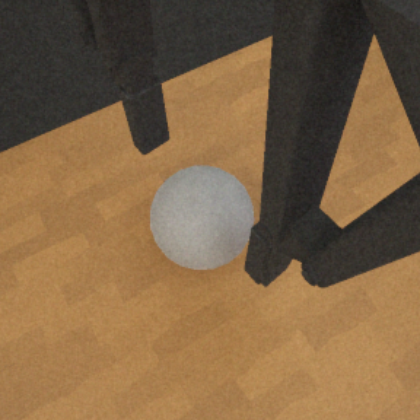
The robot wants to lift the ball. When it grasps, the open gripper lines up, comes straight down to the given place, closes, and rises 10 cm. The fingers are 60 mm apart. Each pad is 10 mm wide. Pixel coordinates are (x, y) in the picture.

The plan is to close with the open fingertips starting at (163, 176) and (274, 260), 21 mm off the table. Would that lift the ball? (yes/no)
yes
